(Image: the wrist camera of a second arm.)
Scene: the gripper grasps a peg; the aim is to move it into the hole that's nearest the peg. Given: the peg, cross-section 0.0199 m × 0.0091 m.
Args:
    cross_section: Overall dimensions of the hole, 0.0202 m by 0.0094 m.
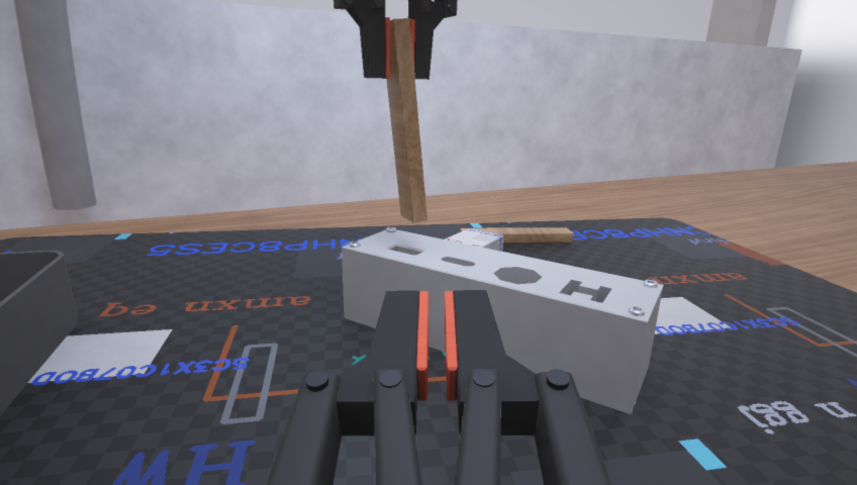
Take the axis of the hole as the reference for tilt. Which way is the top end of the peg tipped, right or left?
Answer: It's tipped left.
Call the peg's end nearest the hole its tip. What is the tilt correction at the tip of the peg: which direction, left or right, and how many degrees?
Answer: Left, 6°
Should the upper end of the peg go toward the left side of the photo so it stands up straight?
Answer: No
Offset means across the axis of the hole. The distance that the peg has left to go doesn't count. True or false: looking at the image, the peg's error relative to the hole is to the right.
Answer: True
